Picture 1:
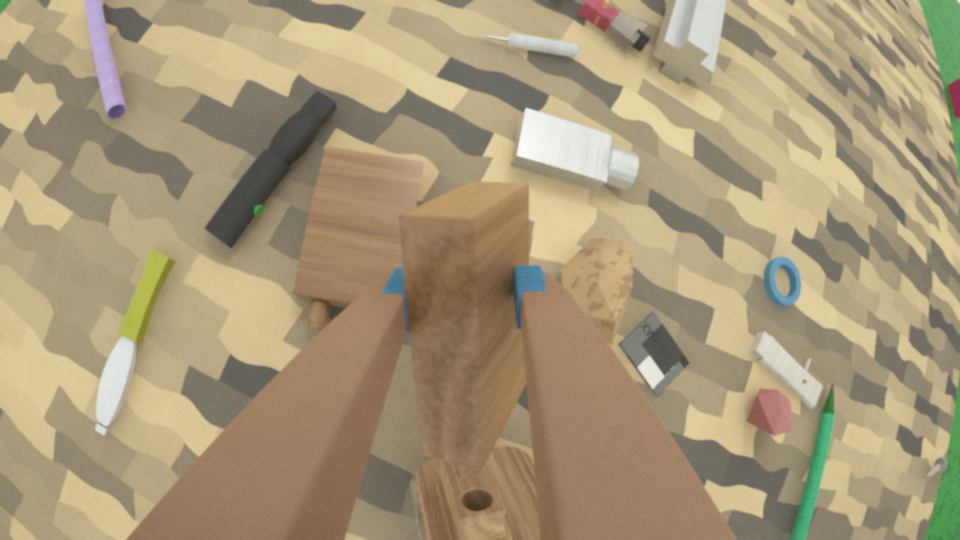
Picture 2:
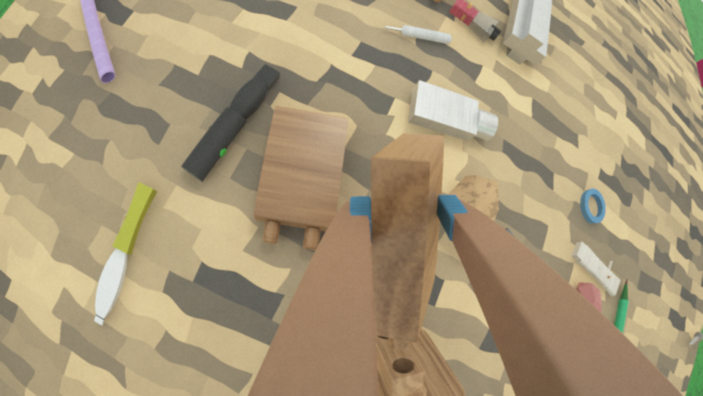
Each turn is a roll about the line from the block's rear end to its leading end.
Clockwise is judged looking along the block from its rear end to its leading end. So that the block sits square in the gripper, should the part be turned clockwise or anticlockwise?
anticlockwise
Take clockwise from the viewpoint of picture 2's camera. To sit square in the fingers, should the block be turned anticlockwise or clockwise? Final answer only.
anticlockwise
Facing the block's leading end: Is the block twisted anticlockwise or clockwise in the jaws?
anticlockwise
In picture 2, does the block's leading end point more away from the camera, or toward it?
away
